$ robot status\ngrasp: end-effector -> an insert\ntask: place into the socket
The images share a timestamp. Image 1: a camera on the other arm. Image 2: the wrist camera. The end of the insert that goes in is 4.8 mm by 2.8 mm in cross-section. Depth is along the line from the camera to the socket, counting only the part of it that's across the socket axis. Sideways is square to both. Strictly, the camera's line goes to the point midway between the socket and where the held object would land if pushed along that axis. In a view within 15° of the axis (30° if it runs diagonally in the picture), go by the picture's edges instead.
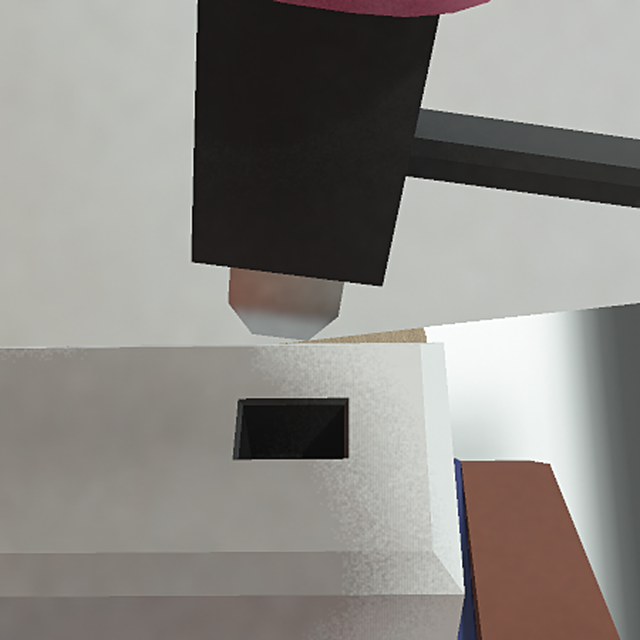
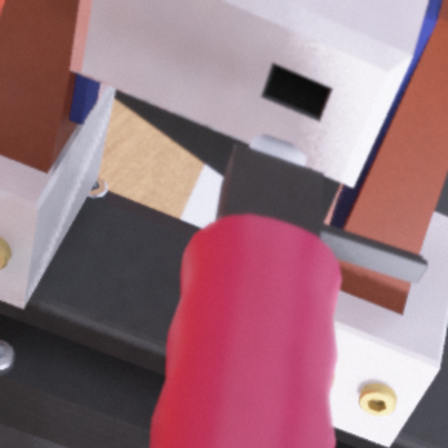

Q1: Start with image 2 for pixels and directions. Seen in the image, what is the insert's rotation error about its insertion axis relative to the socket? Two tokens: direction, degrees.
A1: clockwise 2

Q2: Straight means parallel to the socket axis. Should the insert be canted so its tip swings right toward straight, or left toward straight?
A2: Right

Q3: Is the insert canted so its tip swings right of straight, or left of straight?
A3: Left

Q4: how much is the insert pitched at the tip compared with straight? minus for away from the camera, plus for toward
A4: -5°

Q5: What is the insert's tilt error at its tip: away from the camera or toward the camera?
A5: The tip is off by 5° away from the camera.

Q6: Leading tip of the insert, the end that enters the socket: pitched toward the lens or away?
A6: Away
